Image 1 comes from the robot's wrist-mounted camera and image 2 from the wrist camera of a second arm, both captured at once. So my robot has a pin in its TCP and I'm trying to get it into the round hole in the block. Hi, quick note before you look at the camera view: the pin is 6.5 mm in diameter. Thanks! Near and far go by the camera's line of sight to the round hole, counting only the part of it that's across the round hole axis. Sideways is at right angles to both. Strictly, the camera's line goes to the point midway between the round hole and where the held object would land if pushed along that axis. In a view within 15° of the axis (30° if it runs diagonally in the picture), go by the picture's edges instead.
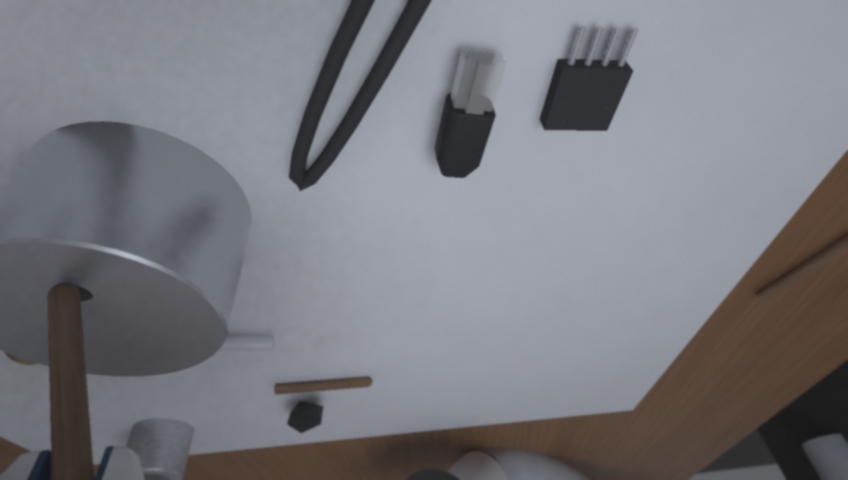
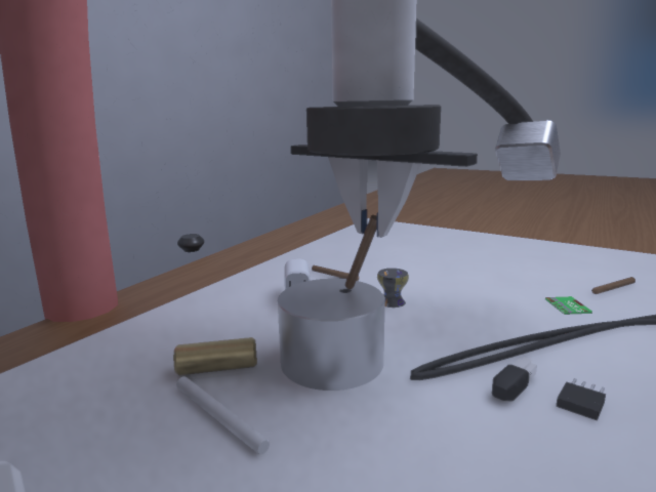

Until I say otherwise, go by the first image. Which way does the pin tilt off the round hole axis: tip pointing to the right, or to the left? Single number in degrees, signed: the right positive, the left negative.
-19
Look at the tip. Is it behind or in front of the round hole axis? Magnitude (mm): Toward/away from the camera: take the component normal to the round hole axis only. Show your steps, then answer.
The first image: tip at (63, 286), round hole at (74, 294)
The second image: tip at (348, 288), round hole at (345, 290)
Let g be the gap along the axis, d the offset away from the first image's camera, and s the offset to the right in the first image
s ≈ -2.9 mm
In the first image it looks -1.2 mm out along the axis: 0.86 g + 0.51 d + 0.01 s = -1.2
In the second image it looks 2.2 mm across the axis (right is positive): -0.96 d + 0.27 s = 2.2
Solving: g = 0.5 mm, d = -3.1 mm
Answer: 3.1 mm in front
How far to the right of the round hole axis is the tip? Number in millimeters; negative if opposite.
-2.9
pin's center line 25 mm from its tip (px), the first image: (67, 368)
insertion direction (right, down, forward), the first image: [-0.09, -0.74, 0.66]
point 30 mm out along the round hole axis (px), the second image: (344, 248)
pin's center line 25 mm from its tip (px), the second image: (359, 259)
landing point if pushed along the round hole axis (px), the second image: (348, 288)
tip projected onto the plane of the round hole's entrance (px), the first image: (64, 284)
